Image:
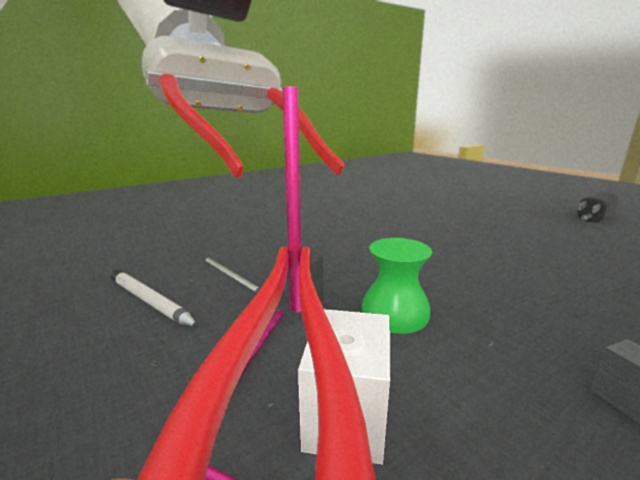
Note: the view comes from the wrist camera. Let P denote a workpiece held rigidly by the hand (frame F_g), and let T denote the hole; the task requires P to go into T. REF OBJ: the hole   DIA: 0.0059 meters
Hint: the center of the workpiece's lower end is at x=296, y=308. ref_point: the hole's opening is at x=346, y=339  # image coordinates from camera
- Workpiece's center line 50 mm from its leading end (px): x=293, y=194
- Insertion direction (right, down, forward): [0.01, 0.93, 0.37]
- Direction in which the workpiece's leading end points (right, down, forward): [0.00, 0.92, 0.40]
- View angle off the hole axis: 53.0°
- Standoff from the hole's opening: 2 mm
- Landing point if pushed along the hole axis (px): x=296, y=312
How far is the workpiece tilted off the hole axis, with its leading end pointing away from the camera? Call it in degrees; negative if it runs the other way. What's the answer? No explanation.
1.8
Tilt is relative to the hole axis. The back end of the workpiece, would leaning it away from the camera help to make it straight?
Yes
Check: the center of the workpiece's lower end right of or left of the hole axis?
Left
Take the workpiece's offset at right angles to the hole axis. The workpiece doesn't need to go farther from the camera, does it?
No, it doesn't.
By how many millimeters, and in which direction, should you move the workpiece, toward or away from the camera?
19 mm toward the camera
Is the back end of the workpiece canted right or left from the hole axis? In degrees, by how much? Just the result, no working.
Right, 0.5°
